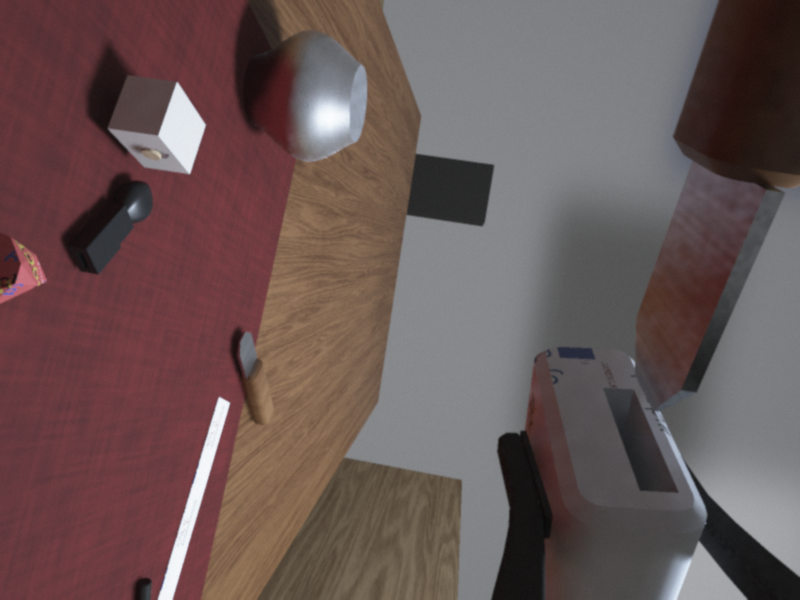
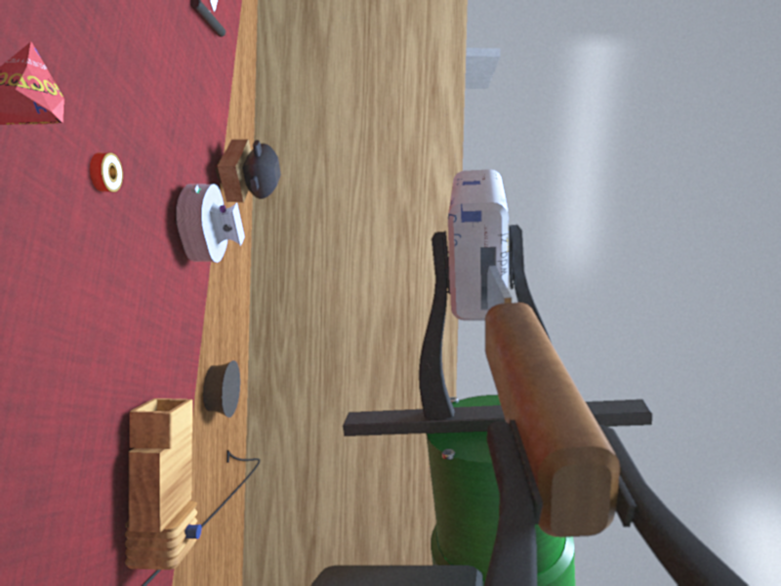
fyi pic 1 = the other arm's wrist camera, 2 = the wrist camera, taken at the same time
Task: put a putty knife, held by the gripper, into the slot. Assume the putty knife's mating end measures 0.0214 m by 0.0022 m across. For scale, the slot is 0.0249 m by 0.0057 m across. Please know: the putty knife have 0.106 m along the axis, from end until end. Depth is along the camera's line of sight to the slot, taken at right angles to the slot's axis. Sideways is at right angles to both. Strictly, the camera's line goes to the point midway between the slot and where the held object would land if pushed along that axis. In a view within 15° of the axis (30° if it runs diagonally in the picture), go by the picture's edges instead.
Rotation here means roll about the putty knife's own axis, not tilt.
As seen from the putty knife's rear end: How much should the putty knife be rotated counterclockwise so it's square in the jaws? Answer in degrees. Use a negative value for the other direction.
-6.6
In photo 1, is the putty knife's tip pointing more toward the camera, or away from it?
away
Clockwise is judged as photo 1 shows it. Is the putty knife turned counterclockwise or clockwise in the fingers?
counterclockwise
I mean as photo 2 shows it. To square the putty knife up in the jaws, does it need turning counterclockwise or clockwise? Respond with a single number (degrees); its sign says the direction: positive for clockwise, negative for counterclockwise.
6.6
